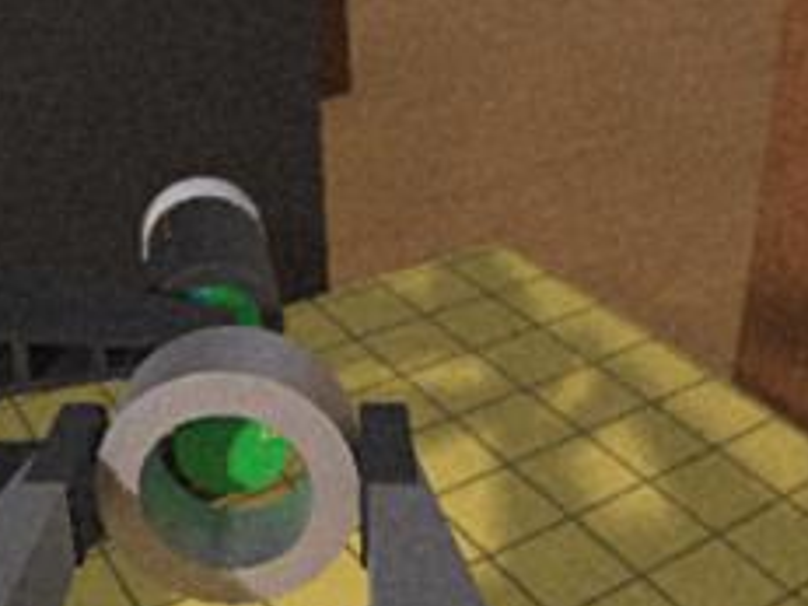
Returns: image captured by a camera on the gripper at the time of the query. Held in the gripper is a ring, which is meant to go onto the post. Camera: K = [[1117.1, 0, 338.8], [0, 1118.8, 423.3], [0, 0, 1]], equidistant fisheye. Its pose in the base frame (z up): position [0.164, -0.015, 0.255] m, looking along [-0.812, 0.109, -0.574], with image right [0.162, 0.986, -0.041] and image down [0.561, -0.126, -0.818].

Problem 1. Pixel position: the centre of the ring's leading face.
(236, 439)
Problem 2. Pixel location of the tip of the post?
(232, 447)
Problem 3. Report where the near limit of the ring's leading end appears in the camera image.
(221, 325)
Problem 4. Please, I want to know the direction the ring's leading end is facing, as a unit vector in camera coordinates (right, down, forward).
[0.00, -0.43, 0.90]
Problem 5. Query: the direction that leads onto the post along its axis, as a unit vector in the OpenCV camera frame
[-0.16, -0.50, 0.85]
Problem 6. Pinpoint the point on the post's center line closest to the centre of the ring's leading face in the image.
(237, 481)
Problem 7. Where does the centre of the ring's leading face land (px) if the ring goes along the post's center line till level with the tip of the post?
(231, 406)
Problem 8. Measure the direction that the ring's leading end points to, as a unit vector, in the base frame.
[-0.97, 0.15, -0.17]
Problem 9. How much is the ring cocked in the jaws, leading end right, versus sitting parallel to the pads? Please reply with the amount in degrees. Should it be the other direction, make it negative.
0
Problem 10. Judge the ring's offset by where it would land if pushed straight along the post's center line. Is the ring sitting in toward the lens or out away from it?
in
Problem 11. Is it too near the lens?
Yes
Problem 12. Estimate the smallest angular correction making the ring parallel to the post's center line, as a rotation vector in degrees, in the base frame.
[-1, 6, 9]
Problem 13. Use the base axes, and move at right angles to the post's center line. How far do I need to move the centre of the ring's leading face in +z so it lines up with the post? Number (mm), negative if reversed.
-6.5
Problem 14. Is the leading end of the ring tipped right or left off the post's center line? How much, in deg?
Right, 9 degrees
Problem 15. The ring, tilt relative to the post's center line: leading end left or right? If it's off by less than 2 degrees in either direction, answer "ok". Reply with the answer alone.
Right
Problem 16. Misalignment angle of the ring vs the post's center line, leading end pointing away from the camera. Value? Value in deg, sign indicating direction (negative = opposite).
6
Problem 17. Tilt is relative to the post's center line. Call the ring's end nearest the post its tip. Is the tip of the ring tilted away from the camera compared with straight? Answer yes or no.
yes
